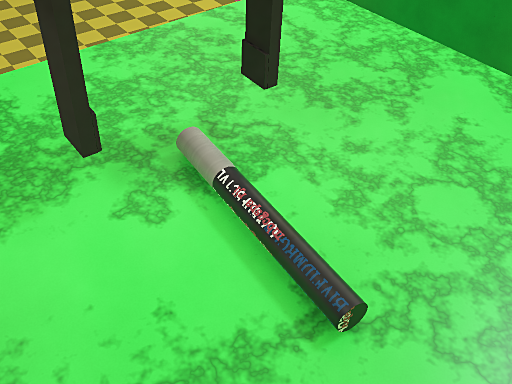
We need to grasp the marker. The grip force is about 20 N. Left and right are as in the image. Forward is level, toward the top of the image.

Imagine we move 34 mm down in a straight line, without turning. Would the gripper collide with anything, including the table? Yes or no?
Yes
